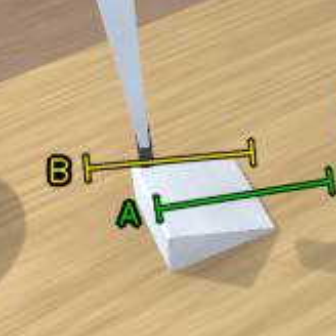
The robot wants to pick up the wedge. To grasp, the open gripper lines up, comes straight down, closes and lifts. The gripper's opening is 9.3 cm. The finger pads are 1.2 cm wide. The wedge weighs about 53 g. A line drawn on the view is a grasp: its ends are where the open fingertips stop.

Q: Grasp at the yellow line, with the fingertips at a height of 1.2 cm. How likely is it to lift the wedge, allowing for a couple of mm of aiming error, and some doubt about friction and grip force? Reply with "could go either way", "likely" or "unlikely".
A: unlikely
